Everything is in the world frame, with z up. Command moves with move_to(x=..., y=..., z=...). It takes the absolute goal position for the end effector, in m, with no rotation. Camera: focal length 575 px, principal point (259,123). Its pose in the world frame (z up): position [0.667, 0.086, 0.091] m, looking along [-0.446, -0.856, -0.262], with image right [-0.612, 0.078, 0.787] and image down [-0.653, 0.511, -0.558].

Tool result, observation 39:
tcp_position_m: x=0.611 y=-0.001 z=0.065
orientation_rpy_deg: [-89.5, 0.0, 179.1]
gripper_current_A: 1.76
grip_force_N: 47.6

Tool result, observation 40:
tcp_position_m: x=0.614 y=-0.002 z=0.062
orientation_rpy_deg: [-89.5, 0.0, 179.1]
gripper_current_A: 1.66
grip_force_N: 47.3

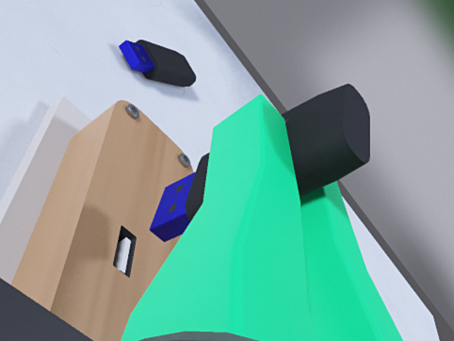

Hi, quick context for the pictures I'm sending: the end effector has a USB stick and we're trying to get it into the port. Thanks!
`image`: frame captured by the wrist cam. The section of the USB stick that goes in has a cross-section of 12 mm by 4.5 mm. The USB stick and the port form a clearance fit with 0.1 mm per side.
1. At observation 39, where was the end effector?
x=0.611 y=-0.001 z=0.065
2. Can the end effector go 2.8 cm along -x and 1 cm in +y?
move_to(x=0.586, y=0.008, z=0.062)
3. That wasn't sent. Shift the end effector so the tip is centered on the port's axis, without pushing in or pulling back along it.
move_to(x=0.614, y=0.001, z=0.062)
